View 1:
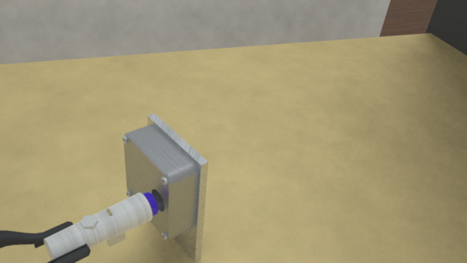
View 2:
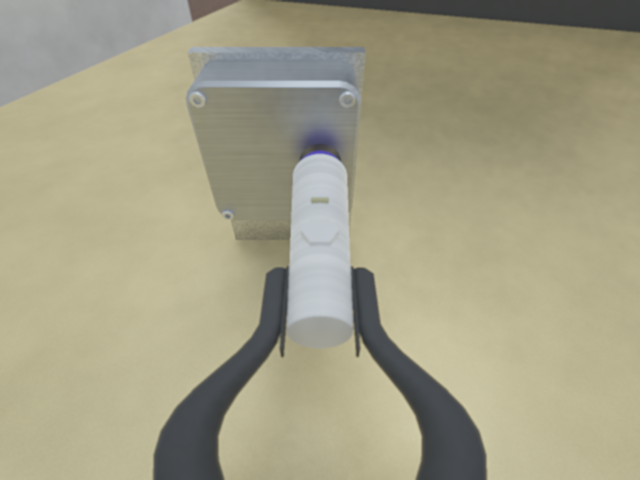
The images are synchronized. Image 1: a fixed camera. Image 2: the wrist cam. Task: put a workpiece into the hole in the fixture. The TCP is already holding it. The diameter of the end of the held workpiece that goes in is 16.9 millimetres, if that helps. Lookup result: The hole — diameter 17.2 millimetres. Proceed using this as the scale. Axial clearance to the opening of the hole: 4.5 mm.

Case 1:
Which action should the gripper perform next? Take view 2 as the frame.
It's lined up and straight, so guide it straight in.
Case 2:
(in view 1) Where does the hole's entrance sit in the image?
(157, 200)
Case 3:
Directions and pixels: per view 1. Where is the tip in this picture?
(152, 202)
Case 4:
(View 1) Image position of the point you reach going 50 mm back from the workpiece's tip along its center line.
(83, 235)
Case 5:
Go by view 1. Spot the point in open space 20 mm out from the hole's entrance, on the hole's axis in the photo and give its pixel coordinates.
(132, 212)
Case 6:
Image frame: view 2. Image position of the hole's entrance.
(320, 162)
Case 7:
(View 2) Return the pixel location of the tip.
(319, 168)
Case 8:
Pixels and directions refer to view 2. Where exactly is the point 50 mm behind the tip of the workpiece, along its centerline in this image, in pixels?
(319, 265)
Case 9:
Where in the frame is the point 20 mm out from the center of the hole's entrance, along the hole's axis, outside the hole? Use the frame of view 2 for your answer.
(320, 193)
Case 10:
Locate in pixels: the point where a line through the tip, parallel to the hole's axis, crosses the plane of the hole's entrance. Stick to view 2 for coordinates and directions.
(319, 162)
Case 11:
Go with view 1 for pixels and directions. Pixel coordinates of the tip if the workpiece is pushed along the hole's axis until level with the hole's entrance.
(157, 200)
